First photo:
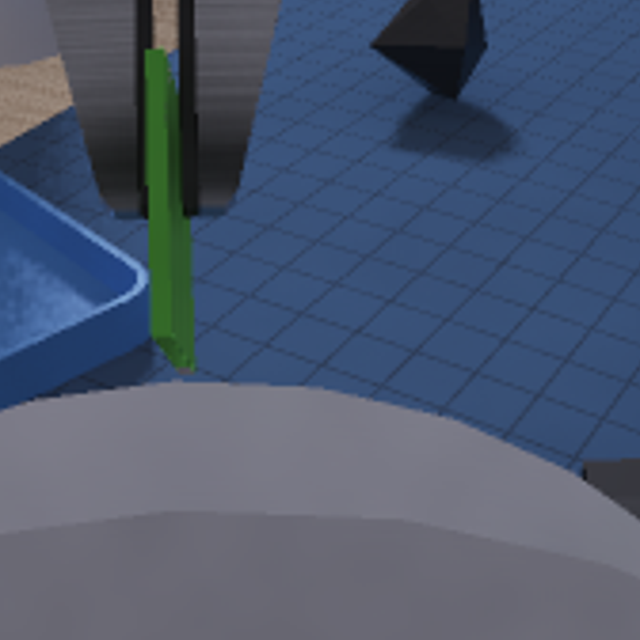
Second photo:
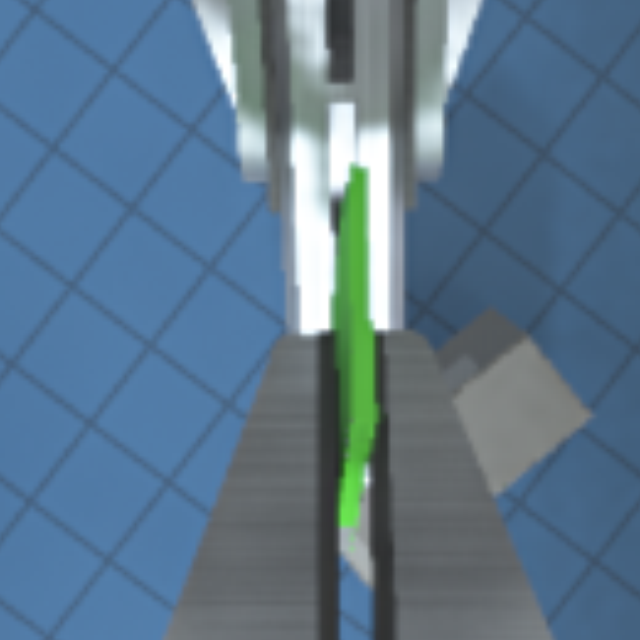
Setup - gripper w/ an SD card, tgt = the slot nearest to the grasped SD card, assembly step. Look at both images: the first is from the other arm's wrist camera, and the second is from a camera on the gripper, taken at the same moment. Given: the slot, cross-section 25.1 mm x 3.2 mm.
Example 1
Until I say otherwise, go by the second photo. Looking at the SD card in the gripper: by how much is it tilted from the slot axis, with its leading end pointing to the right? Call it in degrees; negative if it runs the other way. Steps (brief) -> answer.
Leading end at (347, 235)
30 mm back along its center line: (351, 473)
If it were straight, that would be at (353, 418)
The difference has a component of 2.9 px to the left
At about 10.48 px/mm, that's 2.9 / 10.48 = 0.3 mm
Its rear end leans asin(0.3 / 30) = 1° that way, so its leading end points to the right
Answer: 1

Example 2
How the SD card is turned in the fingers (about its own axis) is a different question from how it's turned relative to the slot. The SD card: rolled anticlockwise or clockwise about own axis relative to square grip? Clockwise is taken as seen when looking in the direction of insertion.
clockwise

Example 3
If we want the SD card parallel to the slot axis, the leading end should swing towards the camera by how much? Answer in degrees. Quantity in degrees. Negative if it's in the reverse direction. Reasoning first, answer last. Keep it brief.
If it were straight, the SD card would be seen about 35° from end-on
It's seen about 50° from end-on
Its rear end leans 50 - 35 = 15° further from the camera, so its leading end points nearer to the camera
Answer: -15

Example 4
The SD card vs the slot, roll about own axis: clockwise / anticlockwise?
clockwise

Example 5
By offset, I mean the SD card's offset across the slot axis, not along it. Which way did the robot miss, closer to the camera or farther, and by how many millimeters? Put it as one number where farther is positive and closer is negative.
-2.4 mm

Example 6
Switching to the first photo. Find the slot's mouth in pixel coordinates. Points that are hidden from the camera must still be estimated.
(183, 459)

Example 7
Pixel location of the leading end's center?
(175, 357)

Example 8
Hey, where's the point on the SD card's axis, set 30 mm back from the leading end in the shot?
(168, 105)

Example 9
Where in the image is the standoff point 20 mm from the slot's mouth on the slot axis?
(176, 284)

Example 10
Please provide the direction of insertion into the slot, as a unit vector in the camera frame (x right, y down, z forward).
[0.03, 0.97, 0.25]

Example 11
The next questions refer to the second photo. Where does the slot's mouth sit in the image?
(343, 194)

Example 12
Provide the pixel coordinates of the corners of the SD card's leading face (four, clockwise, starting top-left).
(348, 162), (368, 163), (347, 302), (329, 301)

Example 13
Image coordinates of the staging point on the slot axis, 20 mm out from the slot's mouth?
(346, 297)

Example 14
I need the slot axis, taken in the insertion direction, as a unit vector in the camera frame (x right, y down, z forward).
[0.01, -0.52, 0.85]

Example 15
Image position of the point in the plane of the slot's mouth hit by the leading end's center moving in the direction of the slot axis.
(346, 177)

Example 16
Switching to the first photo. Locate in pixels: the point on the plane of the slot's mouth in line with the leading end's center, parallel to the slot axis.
(180, 463)
